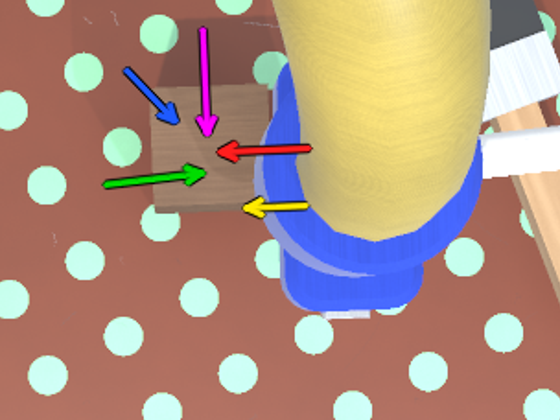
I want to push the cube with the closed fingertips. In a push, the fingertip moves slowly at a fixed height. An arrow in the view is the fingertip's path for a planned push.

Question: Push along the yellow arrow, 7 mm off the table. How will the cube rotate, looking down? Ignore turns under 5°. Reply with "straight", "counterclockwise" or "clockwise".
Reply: clockwise
